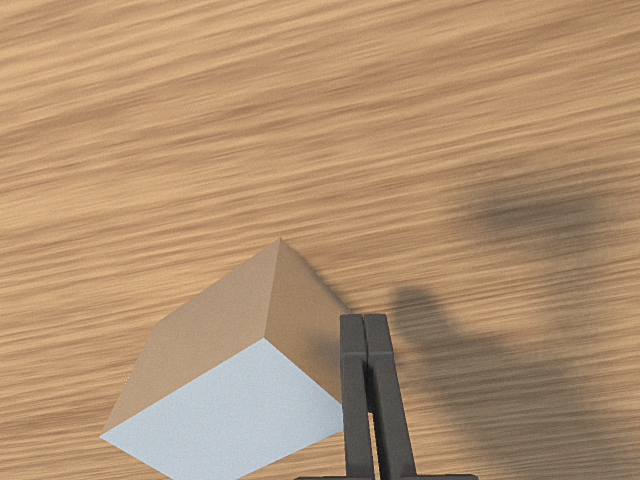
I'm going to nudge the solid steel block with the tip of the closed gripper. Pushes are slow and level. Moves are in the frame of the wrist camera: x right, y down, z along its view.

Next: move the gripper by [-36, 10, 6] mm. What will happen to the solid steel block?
It slides, and turns counterclockwise by about 10° (seen from above).
